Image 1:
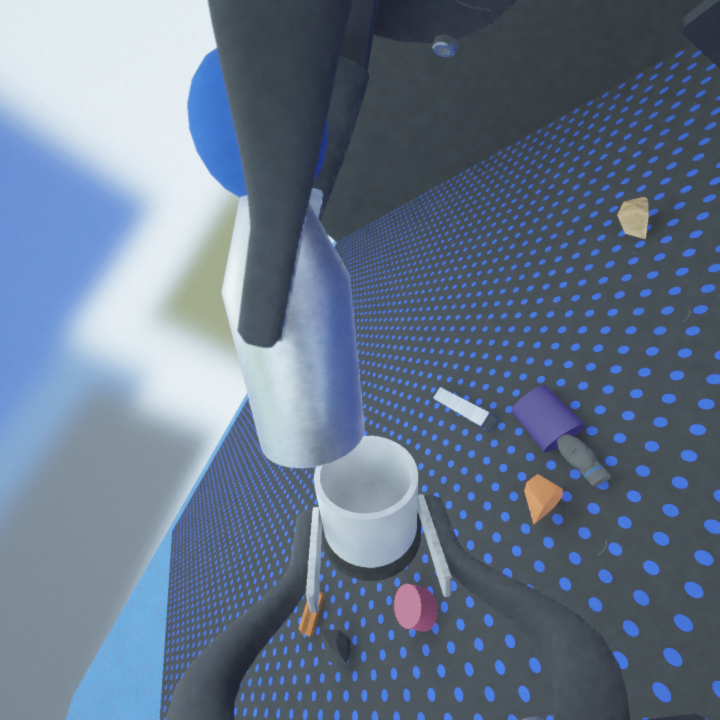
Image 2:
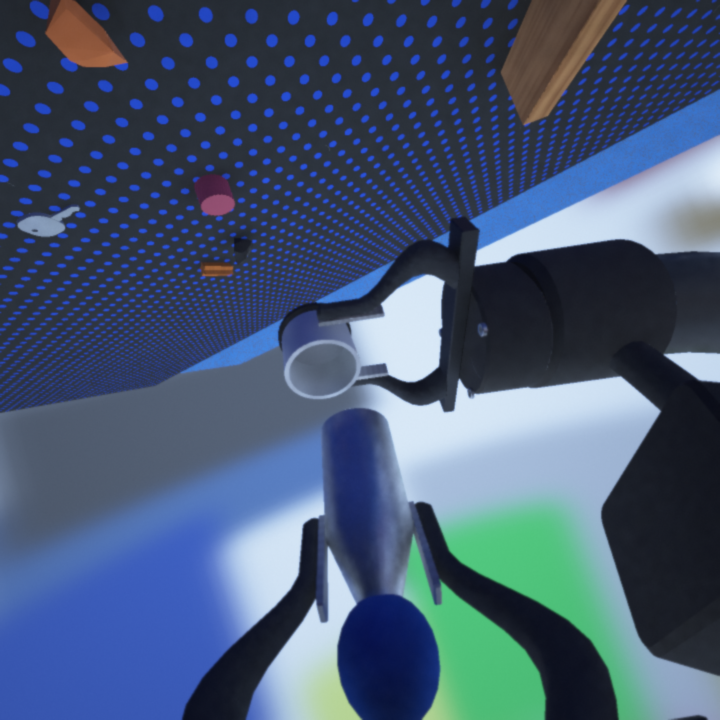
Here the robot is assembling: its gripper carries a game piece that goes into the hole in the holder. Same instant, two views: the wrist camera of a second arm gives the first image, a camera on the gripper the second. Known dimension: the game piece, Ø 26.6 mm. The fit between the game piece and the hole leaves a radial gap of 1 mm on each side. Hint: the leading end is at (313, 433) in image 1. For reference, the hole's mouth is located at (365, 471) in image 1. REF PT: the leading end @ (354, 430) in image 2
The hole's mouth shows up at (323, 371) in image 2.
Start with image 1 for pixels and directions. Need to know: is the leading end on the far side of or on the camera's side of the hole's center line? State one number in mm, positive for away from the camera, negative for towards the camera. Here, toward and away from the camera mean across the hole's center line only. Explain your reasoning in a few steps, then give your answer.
Image 1: leading end at (313, 433), hole at (365, 471)
Image 2: leading end at (354, 430), hole at (323, 371)
Let g be the gap along the axis, d the offset away from image 1's camera, and s the offset to the right in image 1
s ≈ -13.0 mm
In image 1 it looks 10.4 mm out along the axis: 0.66 g + 0.75 d + 0.07 s = 10.4
In image 2 it looks 6.6 mm across the axis (right is positive): -1.0 d - 0.07 s = 6.6
Solving: g = 23.6 mm, d = -5.7 mm
Final answer: -5.7

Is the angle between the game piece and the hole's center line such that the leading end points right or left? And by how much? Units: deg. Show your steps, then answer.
Leading end at (313, 433)
30 mm back along its center line: (294, 321)
If it were straight, that would be at (293, 326)
The difference has a component of 0.0 px right
At about 4.65 px/mm, that's 0.0 / 4.65 = 0.0 mm
Its tail end leans asin(0.0 / 30) = 0° that way
Final answer: 0°

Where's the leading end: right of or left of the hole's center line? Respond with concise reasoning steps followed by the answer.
Leading end at (313, 433), hole at (365, 471)
Gap along the axis ≈ 23.6 mm
Pushed straight in, it lands at (324, 494)
Its miss has a component of 43.0 px left
Scale that way ≈ 3.32 px/mm
Offset = 43.0 / 3.32 = 13.0 mm
Final answer: left

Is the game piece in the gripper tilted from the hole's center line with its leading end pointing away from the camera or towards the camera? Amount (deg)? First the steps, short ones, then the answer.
If it were straight, the game piece would be seen about 49° from end-on
It's seen about 55° from end-on
Its tail end leans 55 - 49 = 6° away from the camera, so its leading end points towards the camera
Final answer: towards, 6°
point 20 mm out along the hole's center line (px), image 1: (360, 422)
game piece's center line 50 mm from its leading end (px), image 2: (376, 578)
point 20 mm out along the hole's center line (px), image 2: (331, 405)
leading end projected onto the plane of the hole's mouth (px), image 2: (343, 388)

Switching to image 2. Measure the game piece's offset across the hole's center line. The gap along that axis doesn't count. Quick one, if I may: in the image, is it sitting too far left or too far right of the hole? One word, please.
right

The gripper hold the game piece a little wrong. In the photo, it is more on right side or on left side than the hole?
Right side
